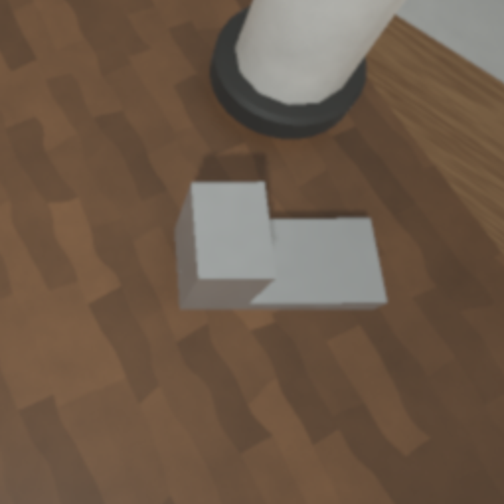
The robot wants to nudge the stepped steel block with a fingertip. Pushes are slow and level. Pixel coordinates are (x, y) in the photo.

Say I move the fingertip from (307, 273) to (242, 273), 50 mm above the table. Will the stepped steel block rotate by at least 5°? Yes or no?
Yes
